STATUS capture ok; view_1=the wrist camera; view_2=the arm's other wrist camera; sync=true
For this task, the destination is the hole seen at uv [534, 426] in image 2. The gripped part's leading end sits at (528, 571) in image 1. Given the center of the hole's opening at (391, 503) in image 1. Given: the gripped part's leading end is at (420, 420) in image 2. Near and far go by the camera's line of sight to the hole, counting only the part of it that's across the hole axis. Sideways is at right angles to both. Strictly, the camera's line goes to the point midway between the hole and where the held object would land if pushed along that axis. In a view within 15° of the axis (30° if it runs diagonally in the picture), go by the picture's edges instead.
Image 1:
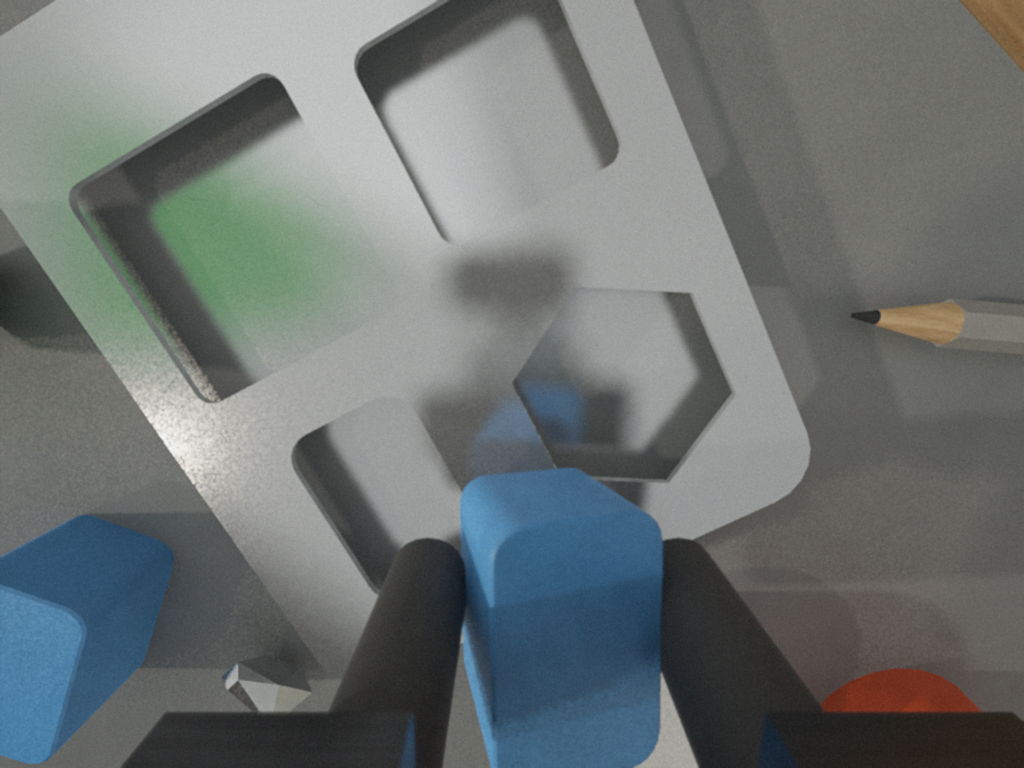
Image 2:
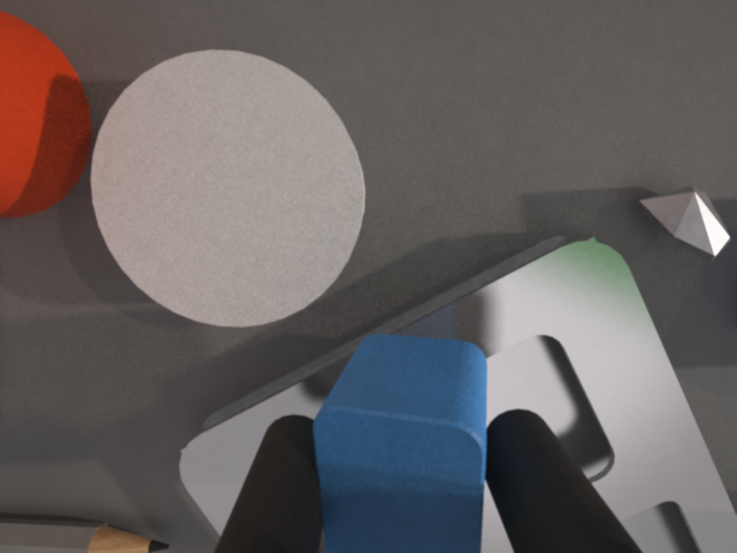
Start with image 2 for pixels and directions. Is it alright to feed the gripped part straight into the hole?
Not yet. Swing the gripped part's rear end 17° right, pivoting on its leading end. Roll it 27° counterclockwise, as seen from its rear end. Move the gripped part 23.3 mm right and 20.3 mm farther from the camera. Then guide it straight in.
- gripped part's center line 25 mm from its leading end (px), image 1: (578, 650)
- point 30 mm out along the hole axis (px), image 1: (343, 590)
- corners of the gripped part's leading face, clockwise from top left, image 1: (461, 479), (588, 467), (588, 654), (466, 679)
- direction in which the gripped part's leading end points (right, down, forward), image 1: [-0.26, -0.08, 0.96]
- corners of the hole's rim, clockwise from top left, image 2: (441, 381), (553, 325), (622, 469), (516, 517)
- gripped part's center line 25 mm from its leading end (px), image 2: (397, 515)
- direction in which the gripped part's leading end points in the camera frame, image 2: [0.26, -0.31, 0.91]
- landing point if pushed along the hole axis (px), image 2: (415, 395)
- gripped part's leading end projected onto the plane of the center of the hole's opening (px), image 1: (526, 541)
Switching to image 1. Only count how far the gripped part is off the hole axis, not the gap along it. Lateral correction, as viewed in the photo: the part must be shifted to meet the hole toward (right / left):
Left
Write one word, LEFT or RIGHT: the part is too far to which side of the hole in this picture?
RIGHT
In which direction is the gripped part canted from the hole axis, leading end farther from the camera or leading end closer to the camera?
farther
